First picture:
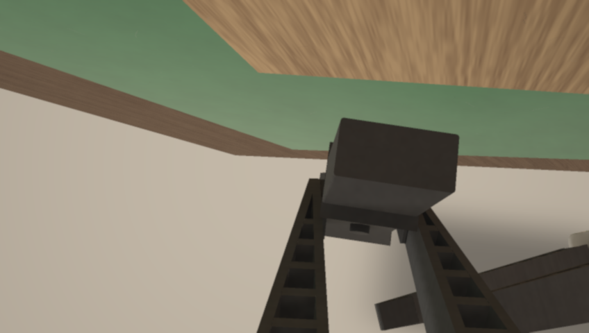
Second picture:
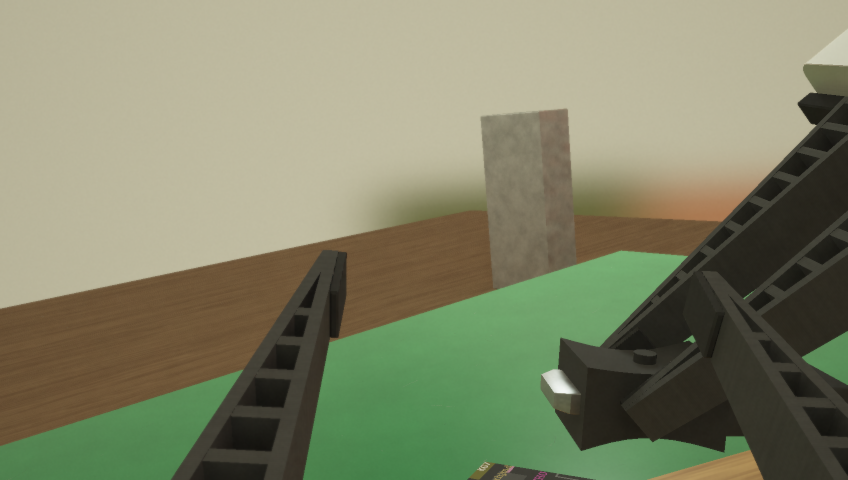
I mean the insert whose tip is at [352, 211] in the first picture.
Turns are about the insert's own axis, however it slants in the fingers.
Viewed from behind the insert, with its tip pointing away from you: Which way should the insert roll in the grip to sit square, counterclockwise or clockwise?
Counterclockwise
